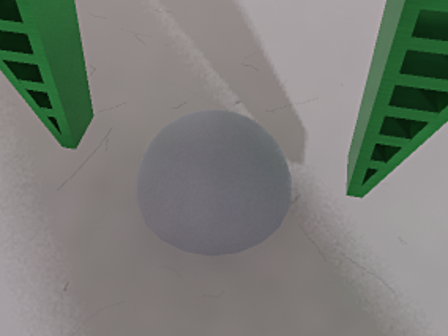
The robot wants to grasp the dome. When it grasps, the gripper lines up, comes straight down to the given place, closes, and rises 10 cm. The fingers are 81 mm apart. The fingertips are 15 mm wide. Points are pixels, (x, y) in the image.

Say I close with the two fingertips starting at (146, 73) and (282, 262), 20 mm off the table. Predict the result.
It slips out of the fingers as they lift.
